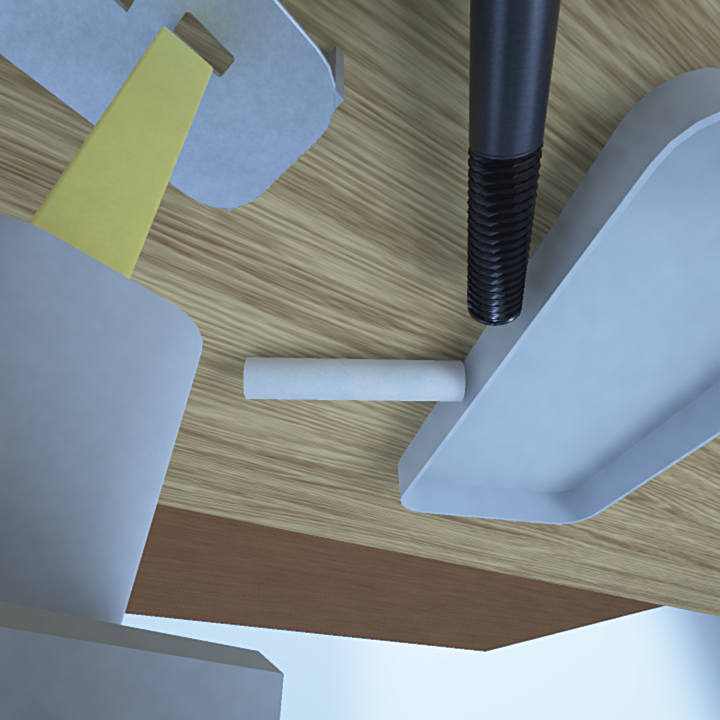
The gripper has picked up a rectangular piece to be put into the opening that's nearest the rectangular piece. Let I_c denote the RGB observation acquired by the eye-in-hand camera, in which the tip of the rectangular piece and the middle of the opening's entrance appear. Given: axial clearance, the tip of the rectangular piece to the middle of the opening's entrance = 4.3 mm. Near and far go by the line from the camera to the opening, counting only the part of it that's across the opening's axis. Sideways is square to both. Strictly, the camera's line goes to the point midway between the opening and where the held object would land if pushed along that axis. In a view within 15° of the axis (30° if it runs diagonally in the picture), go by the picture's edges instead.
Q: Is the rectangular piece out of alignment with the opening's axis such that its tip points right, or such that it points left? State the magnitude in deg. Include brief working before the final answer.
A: Tip at (182, 57)
50 mm back along its center line: (114, 188)
If it were straight, that would be at (106, 187)
The difference has a component of 7.0 px right
At about 8.44 px/mm, that's 7.0 / 8.44 = 0.8 mm
Its tail end leans asin(0.8 / 50) = 1° that way, so its tip points left
Answer: Left, 1 deg

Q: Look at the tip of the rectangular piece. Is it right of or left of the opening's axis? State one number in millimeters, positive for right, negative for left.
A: -2.3

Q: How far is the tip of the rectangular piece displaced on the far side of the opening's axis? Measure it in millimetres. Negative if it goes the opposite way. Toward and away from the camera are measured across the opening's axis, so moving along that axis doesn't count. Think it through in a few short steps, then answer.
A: Tip at (182, 57), opening at (204, 45)
Gap along the axis ≈ 4.3 mm
Pushed straight in, it lands at (187, 50)
Its miss has a component of 14.6 px away from the camera
Scale that way ≈ 4.64 px/mm
Offset = 14.6 / 4.64 = 3.1 mm
Answer: 3.1

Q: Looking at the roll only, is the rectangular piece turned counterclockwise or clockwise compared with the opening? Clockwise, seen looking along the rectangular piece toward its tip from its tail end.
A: Counterclockwise

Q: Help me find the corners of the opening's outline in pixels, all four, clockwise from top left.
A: (187, 9), (236, 58), (219, 78), (171, 32)

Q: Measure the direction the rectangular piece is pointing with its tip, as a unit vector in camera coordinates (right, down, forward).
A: [-0.04, -0.76, 0.65]

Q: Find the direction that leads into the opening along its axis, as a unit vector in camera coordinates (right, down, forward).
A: [-0.02, -0.76, 0.65]
